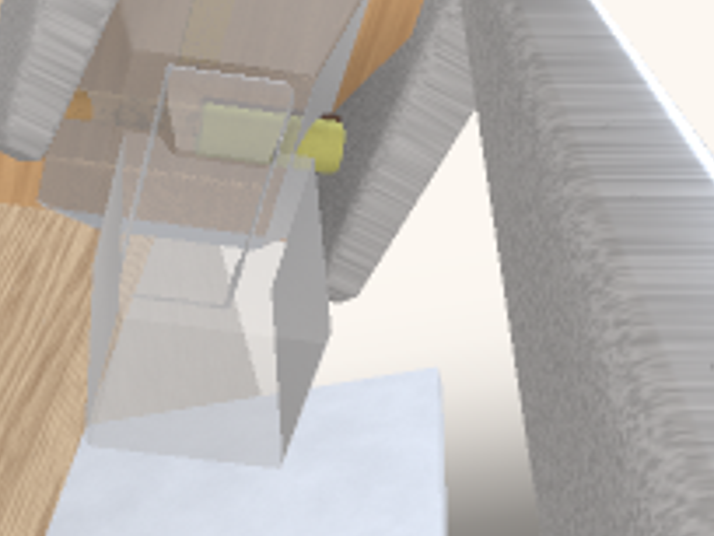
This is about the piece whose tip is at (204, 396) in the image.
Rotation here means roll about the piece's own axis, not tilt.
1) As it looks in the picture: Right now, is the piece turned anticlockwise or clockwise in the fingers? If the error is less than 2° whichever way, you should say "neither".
anticlockwise
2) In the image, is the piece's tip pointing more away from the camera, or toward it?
toward
